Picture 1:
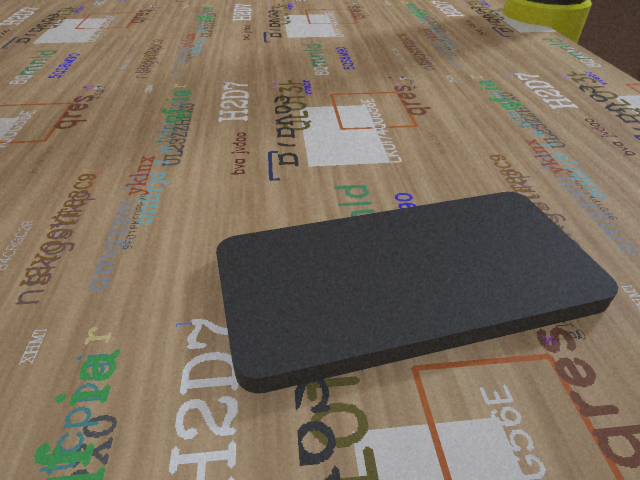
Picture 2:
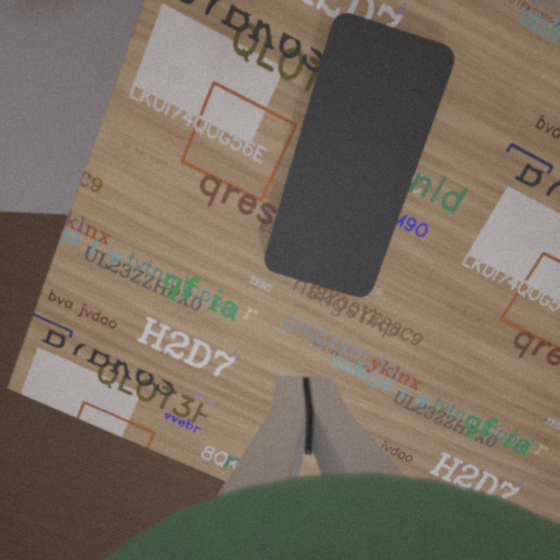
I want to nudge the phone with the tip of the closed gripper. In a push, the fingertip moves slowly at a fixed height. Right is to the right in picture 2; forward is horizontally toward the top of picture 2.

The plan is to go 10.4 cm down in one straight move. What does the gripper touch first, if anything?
The table
